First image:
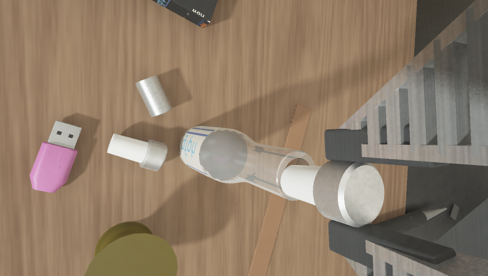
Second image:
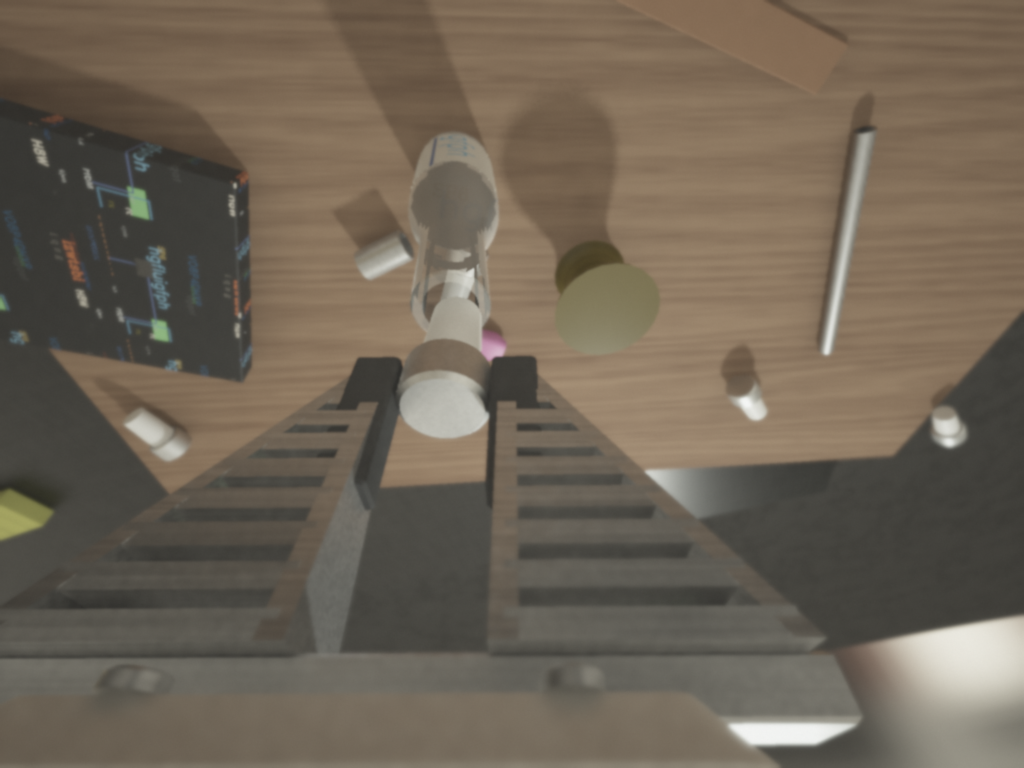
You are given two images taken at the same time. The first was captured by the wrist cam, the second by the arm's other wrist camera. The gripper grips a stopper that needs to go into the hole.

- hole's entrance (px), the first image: [297, 175]
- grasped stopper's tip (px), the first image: [293, 180]
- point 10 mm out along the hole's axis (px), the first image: [317, 181]
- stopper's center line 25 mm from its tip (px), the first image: [352, 192]
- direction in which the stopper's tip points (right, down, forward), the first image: [-0.47, 0.02, 0.88]
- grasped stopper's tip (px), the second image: [457, 317]
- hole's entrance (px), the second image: [450, 307]
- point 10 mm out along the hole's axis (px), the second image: [449, 333]
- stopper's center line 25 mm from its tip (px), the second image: [445, 394]
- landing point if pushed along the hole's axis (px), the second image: [457, 316]
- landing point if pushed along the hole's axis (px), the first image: [292, 180]
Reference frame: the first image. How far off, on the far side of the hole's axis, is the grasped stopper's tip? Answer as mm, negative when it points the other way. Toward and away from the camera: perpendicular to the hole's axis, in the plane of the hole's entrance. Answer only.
-1.7
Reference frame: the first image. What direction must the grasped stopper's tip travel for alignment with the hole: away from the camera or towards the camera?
away
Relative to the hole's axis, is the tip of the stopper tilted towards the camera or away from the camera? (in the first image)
away
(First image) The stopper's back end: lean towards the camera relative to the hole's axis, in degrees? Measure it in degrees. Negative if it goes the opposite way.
2.5
